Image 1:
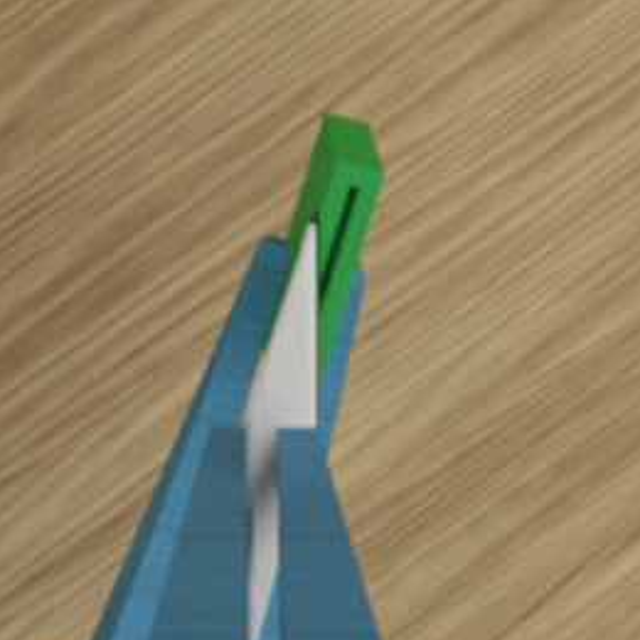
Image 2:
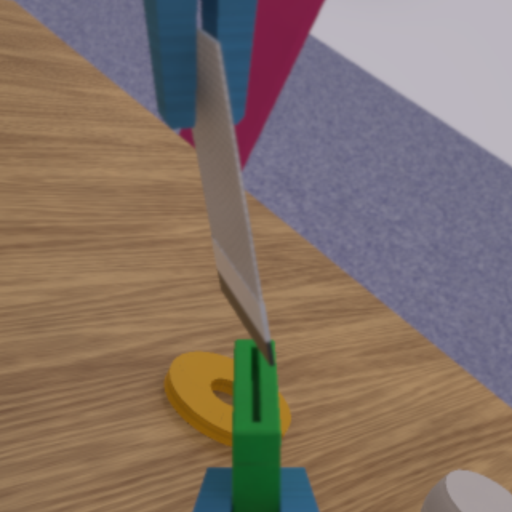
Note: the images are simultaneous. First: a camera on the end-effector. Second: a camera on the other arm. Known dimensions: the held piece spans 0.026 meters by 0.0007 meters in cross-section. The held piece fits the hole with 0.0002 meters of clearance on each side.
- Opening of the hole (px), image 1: (324, 282)
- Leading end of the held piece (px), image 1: (317, 308)
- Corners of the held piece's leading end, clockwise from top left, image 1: (313, 213), (319, 213), (319, 400), (314, 400)
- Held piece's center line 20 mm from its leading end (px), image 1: (292, 390)
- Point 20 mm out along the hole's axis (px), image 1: (334, 345)
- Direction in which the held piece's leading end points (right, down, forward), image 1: [0.16, -0.28, 0.95]
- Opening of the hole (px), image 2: (255, 380)
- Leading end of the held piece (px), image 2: (245, 324)
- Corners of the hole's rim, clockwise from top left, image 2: (251, 345), (258, 345), (260, 421), (252, 421)
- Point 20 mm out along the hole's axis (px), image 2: (255, 257)
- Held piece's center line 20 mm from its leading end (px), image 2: (224, 205)
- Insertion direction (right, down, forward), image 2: [0.00, 0.96, 0.28]
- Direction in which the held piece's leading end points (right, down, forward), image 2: [0.15, 0.91, 0.40]
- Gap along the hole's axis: 9.3 mm
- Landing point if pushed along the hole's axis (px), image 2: (246, 380)
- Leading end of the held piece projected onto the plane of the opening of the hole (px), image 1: (313, 281)
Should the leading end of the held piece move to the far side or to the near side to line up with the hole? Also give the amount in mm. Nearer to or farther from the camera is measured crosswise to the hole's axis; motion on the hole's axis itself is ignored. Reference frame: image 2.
Far side, 0.2 mm
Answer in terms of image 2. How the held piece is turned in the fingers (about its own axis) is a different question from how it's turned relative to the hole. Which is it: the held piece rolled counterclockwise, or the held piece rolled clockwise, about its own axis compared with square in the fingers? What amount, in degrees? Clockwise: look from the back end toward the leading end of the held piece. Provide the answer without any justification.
0°
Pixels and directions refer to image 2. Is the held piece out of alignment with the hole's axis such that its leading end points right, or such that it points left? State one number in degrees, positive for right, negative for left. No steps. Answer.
9
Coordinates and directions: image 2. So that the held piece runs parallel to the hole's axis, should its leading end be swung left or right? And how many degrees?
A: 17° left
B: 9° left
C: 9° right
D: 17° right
B
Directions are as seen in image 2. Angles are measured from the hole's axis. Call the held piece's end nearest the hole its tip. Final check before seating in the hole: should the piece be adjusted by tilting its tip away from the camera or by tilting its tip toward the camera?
It should be adjusted by tilting its tip 7° toward the camera.
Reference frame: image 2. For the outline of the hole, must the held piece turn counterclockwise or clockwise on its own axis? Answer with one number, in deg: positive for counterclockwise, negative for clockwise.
-16
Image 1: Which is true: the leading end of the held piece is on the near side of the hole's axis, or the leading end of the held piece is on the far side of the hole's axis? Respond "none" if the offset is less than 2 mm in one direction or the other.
none
